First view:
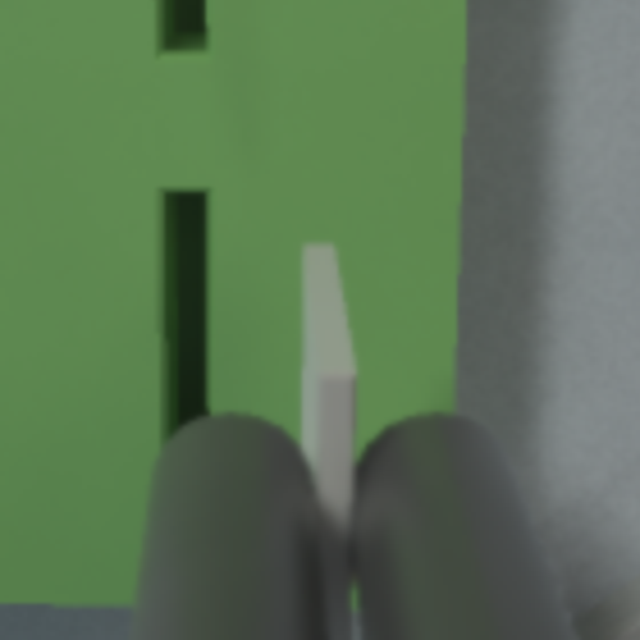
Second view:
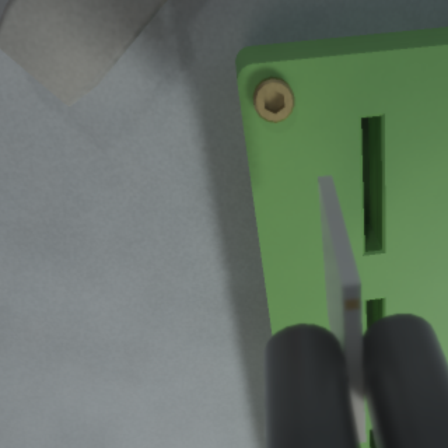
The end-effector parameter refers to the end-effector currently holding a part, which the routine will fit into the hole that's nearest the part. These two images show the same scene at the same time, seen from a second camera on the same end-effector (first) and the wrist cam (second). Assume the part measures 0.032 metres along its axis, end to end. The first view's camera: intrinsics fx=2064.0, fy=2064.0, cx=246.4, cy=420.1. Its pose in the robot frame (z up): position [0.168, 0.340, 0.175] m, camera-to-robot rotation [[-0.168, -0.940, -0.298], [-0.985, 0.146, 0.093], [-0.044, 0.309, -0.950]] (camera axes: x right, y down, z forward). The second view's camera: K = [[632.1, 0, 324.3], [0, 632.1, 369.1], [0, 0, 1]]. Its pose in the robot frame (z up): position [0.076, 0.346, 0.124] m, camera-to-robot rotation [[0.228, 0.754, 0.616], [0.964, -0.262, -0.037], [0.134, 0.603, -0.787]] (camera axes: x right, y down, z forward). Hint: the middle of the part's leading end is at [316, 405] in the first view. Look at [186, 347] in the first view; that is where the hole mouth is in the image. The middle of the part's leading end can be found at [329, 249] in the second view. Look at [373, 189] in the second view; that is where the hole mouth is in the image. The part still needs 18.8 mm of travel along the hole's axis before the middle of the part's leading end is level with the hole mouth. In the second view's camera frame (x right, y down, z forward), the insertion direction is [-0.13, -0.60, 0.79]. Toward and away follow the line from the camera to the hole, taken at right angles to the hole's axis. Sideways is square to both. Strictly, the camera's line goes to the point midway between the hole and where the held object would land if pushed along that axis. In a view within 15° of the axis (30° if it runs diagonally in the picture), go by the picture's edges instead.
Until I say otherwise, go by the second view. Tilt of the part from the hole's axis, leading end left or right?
right
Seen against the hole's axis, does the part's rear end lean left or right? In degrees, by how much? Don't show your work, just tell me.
left, 2.4°
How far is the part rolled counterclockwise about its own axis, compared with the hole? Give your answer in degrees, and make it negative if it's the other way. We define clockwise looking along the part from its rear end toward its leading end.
0.0
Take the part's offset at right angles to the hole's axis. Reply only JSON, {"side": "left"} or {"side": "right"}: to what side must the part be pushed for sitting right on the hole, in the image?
{"side": "right"}
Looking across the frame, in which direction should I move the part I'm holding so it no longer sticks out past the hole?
To the right.
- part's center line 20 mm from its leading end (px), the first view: [327, 501]
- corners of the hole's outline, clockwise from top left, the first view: [163, 193], [207, 194], [209, 494], [167, 494]
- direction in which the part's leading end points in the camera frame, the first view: [0.00, -0.31, 0.95]
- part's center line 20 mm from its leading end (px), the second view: [343, 317]
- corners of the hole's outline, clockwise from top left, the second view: [361, 118], [382, 116], [383, 251], [365, 253]
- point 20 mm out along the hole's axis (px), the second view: [397, 237]
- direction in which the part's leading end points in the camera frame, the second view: [-0.09, -0.61, 0.79]
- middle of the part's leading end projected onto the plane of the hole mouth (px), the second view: [315, 202]
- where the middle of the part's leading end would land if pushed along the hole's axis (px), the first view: [319, 335]
